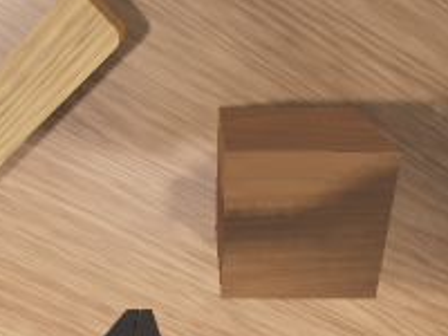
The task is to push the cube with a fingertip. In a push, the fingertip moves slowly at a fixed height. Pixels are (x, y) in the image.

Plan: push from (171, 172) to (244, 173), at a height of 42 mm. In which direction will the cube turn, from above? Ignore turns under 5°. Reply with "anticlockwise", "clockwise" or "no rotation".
clockwise
